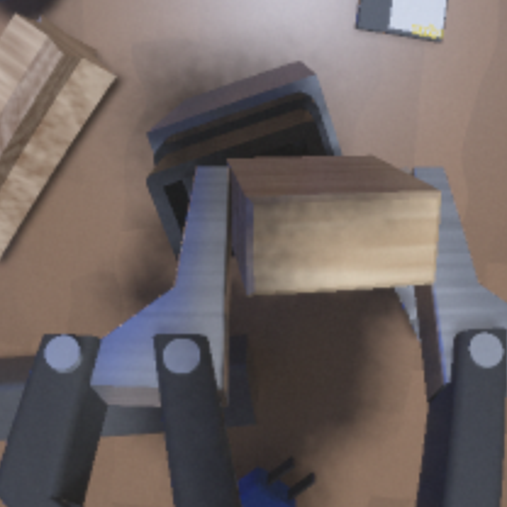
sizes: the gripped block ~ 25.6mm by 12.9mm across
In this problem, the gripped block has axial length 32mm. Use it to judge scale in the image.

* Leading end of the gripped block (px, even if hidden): (299, 192)
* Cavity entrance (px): (245, 198)
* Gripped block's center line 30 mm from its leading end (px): (344, 241)
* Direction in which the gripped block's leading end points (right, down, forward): [-0.12, -0.26, 0.96]
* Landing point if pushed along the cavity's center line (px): (299, 189)
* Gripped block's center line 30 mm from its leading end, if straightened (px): (311, 251)
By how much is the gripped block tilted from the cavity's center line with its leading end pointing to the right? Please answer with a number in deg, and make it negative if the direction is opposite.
-8
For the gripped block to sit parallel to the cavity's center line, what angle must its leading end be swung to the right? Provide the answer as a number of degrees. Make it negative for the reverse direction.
8
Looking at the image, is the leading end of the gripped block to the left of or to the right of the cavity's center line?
Right
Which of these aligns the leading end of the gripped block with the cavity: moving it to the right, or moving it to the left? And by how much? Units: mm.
Left, 9 mm
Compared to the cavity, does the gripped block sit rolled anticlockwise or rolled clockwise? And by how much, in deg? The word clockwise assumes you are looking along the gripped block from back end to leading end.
Clockwise, 19 degrees
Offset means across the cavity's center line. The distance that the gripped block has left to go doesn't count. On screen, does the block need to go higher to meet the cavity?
No
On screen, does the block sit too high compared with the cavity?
Yes
